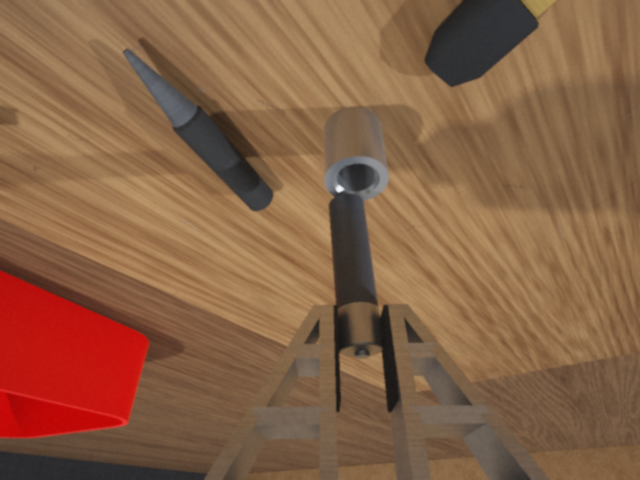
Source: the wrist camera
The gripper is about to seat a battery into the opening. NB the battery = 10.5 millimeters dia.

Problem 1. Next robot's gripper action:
Tilt the battery's tail end 2.2° left and 2.5° to the near side, pivoting on its tip. Move the battery 3.4 mm right and 9.0 mm to the near side. Then push it straight in.
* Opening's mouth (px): (356,180)
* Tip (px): (346,204)
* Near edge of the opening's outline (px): (355,166)
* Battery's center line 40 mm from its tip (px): (360,334)
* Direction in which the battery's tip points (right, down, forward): [-0.05, -0.83, 0.56]
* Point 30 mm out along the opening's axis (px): (363,273)

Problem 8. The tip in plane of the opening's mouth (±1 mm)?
Yes
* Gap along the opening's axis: 0.4 mm
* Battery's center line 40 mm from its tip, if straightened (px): (353,332)
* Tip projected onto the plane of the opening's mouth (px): (346,203)
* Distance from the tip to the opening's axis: 9.6 mm
